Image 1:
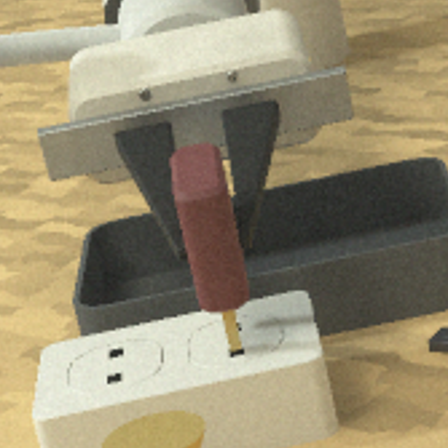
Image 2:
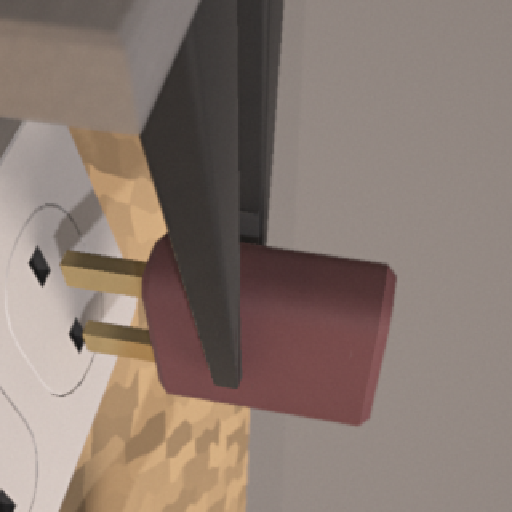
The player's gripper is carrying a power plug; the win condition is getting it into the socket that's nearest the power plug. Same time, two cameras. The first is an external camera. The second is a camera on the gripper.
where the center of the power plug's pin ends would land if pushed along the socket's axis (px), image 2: [60, 302]
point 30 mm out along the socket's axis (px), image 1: [216, 259]
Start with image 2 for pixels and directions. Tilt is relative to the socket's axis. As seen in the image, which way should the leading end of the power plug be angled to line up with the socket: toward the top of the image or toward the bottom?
bottom
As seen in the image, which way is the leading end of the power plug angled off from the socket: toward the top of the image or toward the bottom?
top
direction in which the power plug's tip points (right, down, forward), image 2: [-0.98, -0.16, 0.11]
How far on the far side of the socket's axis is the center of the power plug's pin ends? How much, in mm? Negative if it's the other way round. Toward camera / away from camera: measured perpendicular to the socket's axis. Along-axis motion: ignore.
0.1
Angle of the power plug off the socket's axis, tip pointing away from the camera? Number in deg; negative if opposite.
-7
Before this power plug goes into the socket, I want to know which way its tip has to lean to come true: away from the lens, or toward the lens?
Away from the lens
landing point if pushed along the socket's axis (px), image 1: [235, 339]
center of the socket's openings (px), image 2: [59, 303]
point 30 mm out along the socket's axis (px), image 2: [196, 312]
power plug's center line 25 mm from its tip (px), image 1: [219, 267]
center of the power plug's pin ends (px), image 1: [233, 329]
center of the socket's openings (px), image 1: [234, 339]
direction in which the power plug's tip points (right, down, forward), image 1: [0.17, 0.89, 0.42]
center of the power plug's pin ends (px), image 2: [76, 303]
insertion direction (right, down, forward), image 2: [-0.97, -0.08, 0.24]
